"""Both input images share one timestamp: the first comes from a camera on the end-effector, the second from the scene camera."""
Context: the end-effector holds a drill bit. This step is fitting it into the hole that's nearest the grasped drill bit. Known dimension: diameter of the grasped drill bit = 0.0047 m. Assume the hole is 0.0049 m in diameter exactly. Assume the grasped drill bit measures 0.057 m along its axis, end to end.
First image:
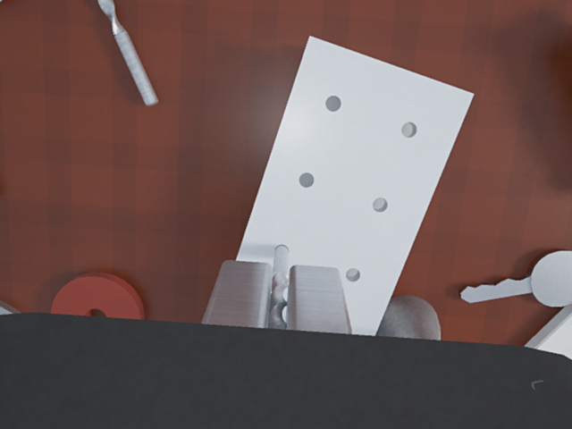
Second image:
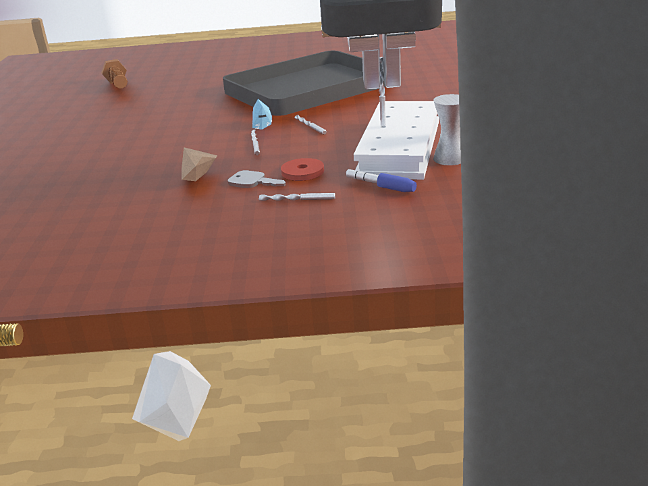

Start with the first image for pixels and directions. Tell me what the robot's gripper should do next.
It's lined up and straight, so slide it straight in.
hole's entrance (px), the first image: x=281, y=251
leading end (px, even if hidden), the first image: x=281, y=252
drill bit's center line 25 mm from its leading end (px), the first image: x=280, y=278
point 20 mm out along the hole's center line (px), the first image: x=280, y=271
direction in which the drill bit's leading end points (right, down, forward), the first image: [0.02, -0.19, 0.98]
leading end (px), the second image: x=383, y=125
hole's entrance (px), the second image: x=383, y=126
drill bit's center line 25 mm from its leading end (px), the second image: x=382, y=96
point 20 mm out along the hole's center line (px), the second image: x=382, y=103
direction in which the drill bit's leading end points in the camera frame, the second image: [0.07, 0.88, 0.47]
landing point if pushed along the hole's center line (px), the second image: x=383, y=126
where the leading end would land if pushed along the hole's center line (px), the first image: x=281, y=251
